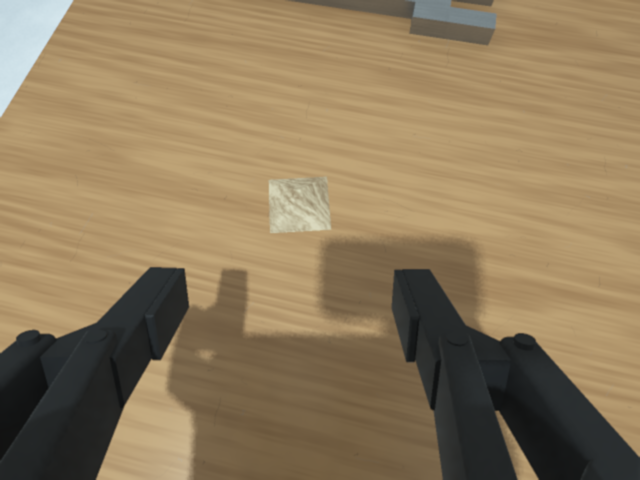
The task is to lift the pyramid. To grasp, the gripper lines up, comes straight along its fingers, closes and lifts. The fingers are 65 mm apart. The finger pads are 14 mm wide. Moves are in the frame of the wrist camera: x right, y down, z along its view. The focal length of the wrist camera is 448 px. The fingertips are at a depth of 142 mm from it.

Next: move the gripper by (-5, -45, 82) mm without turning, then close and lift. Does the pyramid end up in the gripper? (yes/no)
no

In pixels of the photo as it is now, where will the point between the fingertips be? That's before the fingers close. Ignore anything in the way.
(291, 180)

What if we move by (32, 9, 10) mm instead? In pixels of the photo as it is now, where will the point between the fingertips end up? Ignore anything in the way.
(385, 310)

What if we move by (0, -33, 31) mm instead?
(295, 194)

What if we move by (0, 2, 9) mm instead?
(291, 290)
